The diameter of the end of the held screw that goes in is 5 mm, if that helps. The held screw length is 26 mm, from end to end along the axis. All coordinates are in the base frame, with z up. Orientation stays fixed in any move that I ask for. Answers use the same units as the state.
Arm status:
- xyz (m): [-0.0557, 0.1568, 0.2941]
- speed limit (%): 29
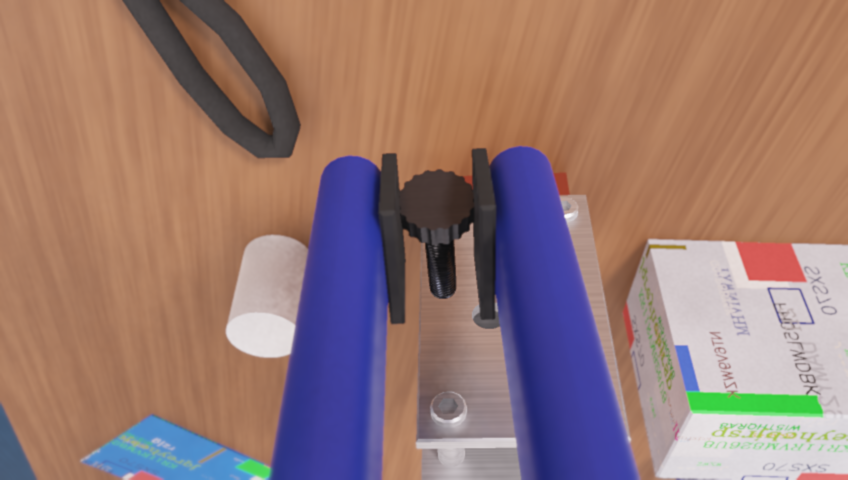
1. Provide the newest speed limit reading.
29%
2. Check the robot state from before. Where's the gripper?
[-0.0557, 0.1568, 0.2941]
